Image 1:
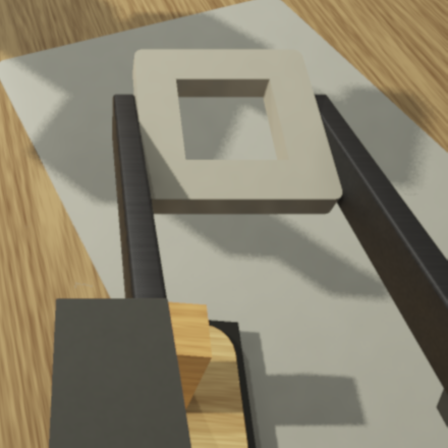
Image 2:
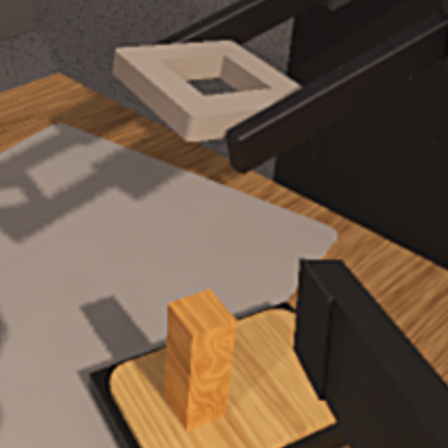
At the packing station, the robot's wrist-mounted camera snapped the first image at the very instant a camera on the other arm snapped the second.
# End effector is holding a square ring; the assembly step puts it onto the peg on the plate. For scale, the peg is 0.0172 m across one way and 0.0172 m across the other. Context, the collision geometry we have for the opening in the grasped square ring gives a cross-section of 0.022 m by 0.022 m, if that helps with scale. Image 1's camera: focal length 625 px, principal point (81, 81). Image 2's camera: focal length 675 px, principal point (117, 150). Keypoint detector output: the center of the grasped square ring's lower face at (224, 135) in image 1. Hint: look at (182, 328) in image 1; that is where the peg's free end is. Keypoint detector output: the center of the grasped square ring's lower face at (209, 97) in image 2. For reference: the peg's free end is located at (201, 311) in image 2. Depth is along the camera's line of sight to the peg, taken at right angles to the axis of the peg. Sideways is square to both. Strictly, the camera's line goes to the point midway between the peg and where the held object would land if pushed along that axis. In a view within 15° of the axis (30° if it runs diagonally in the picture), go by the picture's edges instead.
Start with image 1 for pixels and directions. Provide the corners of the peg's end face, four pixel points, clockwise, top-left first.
(154, 300), (206, 304), (212, 357), (156, 353)
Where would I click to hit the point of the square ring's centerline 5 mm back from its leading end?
(228, 122)
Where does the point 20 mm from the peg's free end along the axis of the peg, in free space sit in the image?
(194, 297)
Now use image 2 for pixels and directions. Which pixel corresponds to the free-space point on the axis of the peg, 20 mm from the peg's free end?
(205, 266)
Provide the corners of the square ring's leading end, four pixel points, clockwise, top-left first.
(109, 71), (226, 61), (315, 124), (187, 143)
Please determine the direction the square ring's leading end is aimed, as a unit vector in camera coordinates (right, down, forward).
[-0.14, 0.85, 0.50]
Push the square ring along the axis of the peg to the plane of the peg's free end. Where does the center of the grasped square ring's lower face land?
(194, 326)
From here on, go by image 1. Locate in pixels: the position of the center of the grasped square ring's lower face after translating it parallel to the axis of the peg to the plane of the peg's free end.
(165, 308)
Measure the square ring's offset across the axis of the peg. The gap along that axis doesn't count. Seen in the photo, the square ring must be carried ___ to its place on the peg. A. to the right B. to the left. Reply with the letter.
A
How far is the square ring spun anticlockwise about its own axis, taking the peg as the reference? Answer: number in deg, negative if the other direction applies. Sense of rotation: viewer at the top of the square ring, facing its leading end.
+3
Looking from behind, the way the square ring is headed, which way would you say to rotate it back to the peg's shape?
Clockwise.
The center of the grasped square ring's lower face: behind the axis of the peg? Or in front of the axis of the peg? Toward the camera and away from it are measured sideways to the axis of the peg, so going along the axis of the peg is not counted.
behind
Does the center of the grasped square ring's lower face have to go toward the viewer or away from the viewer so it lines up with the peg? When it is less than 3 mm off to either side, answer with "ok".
toward
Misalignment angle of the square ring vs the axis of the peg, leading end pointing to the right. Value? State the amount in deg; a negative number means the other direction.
0
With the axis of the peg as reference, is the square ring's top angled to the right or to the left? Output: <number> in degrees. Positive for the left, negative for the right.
0
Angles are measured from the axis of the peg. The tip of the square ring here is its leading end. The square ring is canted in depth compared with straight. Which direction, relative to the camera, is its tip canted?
Away from the camera
